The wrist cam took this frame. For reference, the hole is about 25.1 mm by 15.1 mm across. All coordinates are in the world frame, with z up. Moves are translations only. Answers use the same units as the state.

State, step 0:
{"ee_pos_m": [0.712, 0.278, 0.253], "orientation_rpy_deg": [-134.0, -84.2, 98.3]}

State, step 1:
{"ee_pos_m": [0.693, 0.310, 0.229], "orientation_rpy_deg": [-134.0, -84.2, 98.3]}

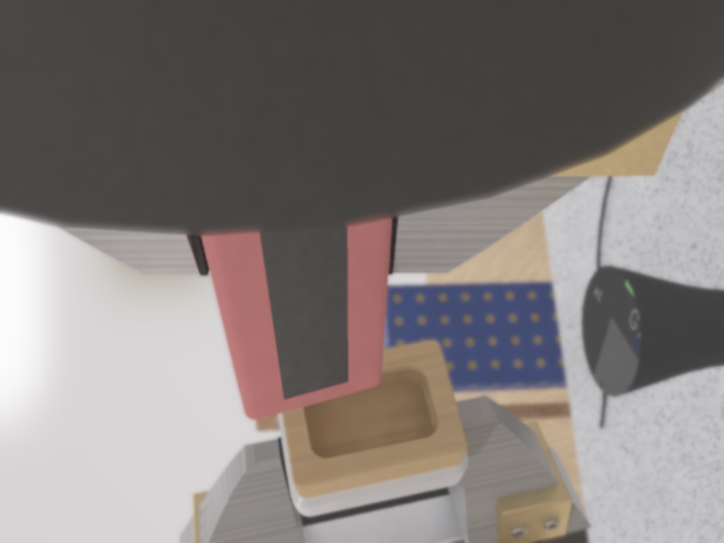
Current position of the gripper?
[0.693, 0.310, 0.229]
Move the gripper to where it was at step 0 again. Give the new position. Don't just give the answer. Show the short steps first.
Now at [0.693, 0.310, 0.229]
Move by [0.019, -0.032, 0.024]
x: 0.693 + 0.019 = 0.712
y: 0.310 - 0.032 = 0.278
z: 0.229 + 0.024 = 0.253
Answer: [0.712, 0.278, 0.253]
